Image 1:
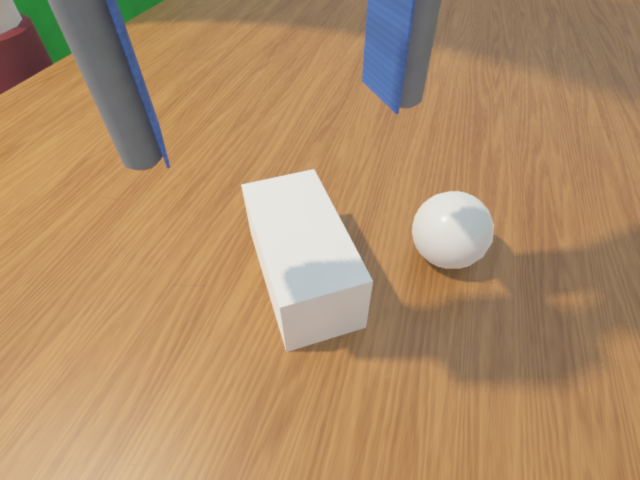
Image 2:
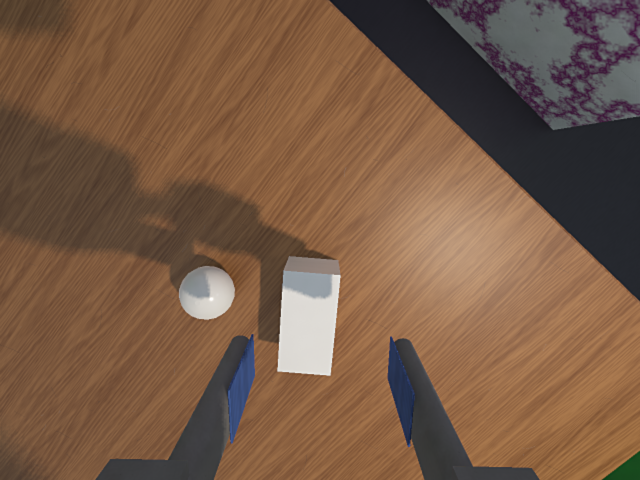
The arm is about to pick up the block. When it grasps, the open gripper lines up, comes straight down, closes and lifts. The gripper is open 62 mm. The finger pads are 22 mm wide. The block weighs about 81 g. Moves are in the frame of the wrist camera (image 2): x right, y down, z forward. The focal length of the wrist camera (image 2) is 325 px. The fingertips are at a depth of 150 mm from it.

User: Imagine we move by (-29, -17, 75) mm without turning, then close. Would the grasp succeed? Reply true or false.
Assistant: false

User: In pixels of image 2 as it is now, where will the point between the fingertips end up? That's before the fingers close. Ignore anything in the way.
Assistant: (279, 293)

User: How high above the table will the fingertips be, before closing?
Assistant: 21 mm
